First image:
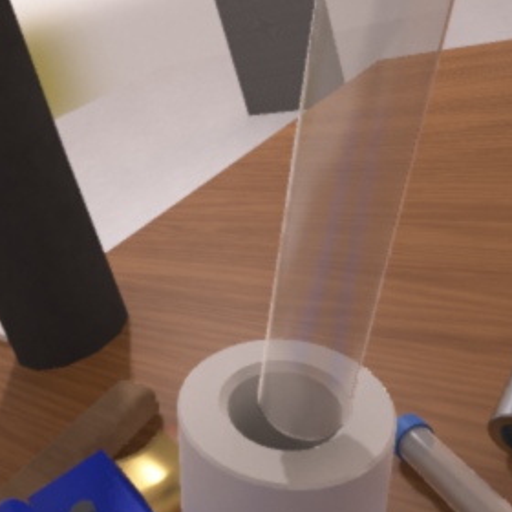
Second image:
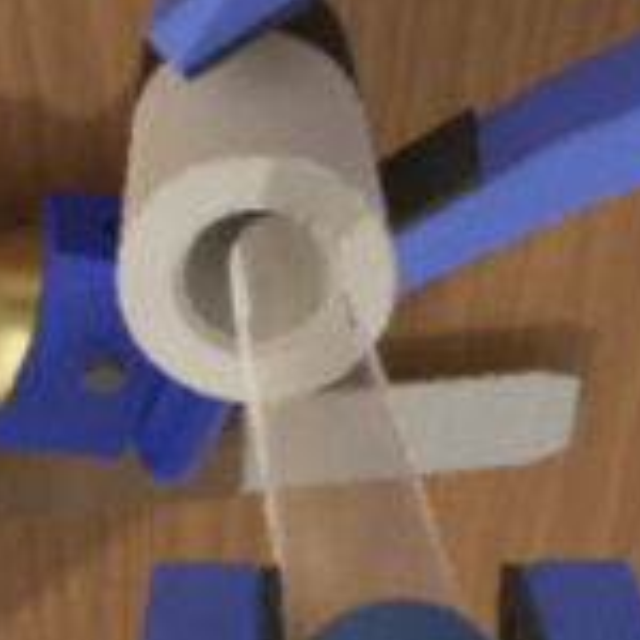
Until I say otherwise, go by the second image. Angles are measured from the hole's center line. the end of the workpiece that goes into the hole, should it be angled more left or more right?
right

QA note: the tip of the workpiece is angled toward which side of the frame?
Left

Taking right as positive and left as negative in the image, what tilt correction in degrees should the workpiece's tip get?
4°

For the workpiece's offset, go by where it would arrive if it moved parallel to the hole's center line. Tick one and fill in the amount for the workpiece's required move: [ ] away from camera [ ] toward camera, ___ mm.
Away from camera, 3.6 mm

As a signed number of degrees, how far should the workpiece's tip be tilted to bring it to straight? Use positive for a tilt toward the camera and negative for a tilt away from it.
+8°

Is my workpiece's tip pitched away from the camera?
Yes.

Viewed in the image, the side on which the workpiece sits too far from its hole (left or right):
Right
